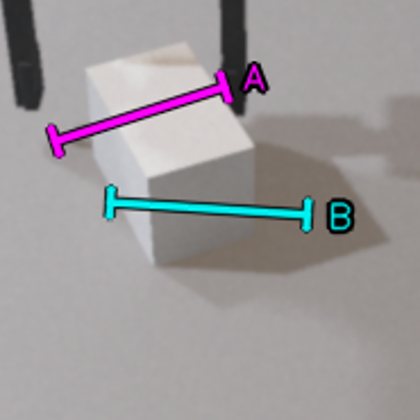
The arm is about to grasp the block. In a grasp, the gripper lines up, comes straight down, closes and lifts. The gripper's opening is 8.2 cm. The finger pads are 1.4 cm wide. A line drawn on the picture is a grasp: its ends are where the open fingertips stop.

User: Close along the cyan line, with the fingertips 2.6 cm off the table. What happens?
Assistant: It slips out as the fingers close.
